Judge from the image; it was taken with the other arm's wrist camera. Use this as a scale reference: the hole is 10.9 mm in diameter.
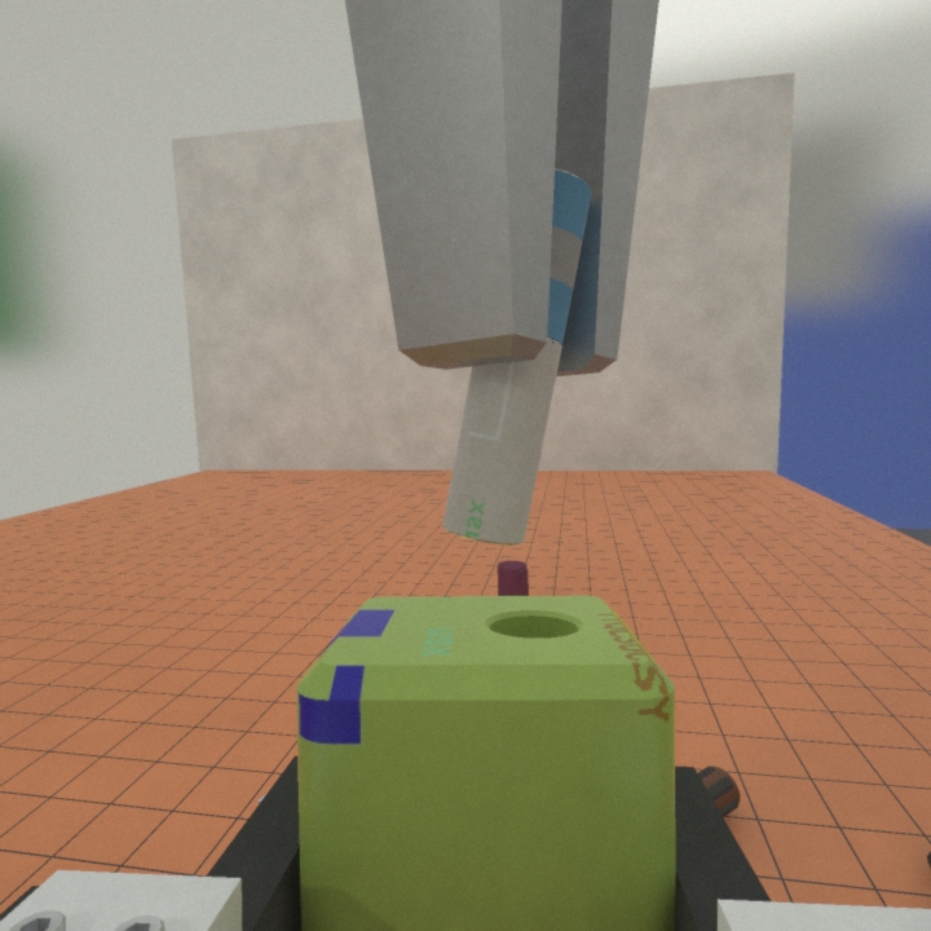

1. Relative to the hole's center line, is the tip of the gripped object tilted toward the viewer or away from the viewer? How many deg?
Away, 1°
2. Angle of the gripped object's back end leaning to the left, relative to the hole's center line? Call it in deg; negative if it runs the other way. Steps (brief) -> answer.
Tip at [482, 535]
20 mm back along its center line: [512, 379]
If it were straight, that would be at [480, 376]
The difference has a component of 31.7 px to the right
At about 8.01 px/mm, that's 31.7 / 8.01 = 4.0 mm
Its back end leans asin(4.0 / 20) = 12° that way, so its tip points to the left
Final answer: -12
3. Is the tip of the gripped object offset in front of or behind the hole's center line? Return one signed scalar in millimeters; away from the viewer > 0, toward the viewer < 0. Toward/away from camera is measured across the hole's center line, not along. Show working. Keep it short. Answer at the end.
Tip at [482, 535], hole at [533, 623]
Gap along the axis ≈ 10.6 mm
Pushed straight in, it lands at [483, 618]
Its miss has a component of 4.3 px away from the viewer
Scale that way ≈ 2.25 px/mm
Offset = 4.3 / 2.25 = 1.9 mm
Final answer: +1.9
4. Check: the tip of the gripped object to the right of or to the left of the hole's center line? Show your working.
Tip at [482, 535], hole at [533, 623]
Gap along the axis ≈ 10.6 mm
Pushed straight in, it lands at [483, 618]
Its miss has a component of 49.8 px to the left
Scale that way ≈ 8.02 px/mm
Offset = 49.8 / 8.02 = 6.2 mm
Final answer: Left
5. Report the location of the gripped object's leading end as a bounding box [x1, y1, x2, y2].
[443, 526, 521, 546]
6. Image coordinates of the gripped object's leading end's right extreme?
[522, 543]
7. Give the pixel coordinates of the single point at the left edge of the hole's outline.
[489, 622]
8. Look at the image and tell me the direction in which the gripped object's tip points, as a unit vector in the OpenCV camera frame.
[-0.18, 0.98, 0.06]
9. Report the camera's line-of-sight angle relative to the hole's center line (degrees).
74°
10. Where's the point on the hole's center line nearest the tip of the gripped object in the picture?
[532, 537]
